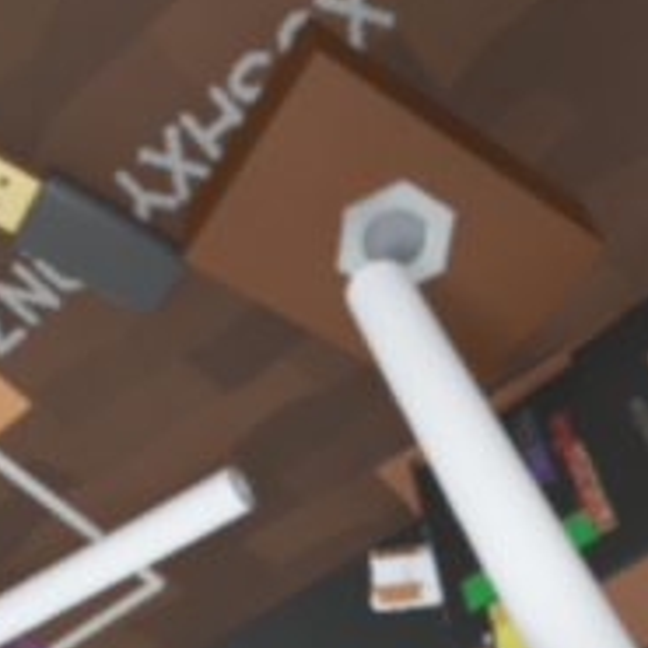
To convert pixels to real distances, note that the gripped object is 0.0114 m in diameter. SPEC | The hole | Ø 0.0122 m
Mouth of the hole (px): [395, 241]
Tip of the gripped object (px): [378, 290]
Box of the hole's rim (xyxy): [363, 211, 427, 270]
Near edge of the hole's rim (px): [387, 212]
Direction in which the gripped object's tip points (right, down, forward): [-0.19, -0.70, 0.69]
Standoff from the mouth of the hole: 17.4 mm
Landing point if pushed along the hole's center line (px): [366, 242]
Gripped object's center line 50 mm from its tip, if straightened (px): [422, 465]
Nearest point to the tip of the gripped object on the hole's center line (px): [408, 288]
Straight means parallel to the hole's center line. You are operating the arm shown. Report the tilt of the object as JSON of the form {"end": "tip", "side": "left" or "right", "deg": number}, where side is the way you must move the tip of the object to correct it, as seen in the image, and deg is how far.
{"end": "tip", "side": "right", "deg": 8}
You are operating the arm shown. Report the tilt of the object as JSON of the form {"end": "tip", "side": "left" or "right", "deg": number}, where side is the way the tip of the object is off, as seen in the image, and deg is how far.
{"end": "tip", "side": "left", "deg": 8}
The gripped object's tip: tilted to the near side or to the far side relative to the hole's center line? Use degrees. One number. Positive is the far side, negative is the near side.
-3
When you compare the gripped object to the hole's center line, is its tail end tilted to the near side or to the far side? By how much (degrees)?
Far side, 3 deg
